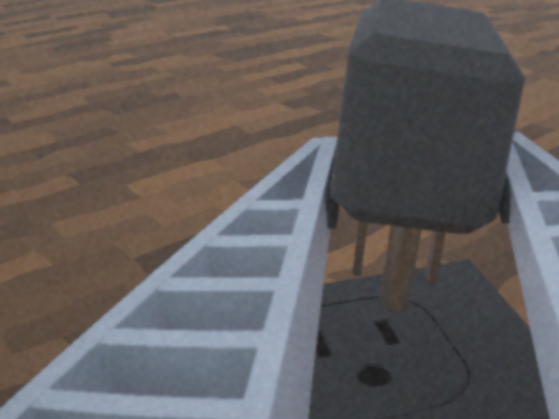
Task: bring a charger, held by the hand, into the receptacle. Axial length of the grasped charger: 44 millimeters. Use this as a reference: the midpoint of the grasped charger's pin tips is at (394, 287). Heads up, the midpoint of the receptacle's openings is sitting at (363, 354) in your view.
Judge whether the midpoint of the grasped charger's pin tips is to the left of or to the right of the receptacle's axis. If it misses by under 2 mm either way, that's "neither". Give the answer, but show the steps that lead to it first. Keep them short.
Tip at (394, 287), receptacle at (363, 354)
Gap along the axis ≈ 13.9 mm
Pushed straight in, it lands at (393, 354)
Its miss has a component of 30.0 px right
Scale that way ≈ 5.76 px/mm
Offset = 30.0 / 5.76 = 5.2 mm
=> right

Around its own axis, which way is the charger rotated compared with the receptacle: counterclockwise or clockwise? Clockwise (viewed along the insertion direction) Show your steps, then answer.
Across its tip, its midline runs from (351, 282) to (436, 292)
Matched to the receptacle, that would run from (353, 290) to (433, 284)
So it's rolled about 20° clockwise
=> clockwise

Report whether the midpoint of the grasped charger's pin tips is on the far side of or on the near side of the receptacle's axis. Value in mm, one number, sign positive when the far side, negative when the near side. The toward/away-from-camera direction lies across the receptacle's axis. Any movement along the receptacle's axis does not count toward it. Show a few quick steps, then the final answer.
Tip at (394, 287), receptacle at (363, 354)
Gap along the axis ≈ 13.9 mm
Pushed straight in, it lands at (393, 354)
Its miss has a component of 0.7 px to the far side
Scale that way ≈ 3.48 px/mm
Offset = 0.7 / 3.48 = 0.2 mm
=> 0.2

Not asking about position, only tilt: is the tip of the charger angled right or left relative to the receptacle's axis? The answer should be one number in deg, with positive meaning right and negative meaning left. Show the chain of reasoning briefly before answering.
Tip at (394, 287)
30 mm back along its center line: (421, 115)
If it were straight, that would be at (398, 115)
The difference has a component of 23.5 px right
At about 6.7 px/mm, that's 23.5 / 6.7 = 3.5 mm
Its top leans asin(3.5 / 30) = 7° that way, so its tip points left
=> -7

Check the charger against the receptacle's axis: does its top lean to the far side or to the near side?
far side

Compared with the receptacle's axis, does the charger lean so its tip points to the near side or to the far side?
near side

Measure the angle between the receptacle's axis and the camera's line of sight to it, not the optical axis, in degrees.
52°

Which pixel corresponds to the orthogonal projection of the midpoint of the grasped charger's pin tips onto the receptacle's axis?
(362, 287)

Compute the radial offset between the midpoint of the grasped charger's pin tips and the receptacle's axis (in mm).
5.2 mm
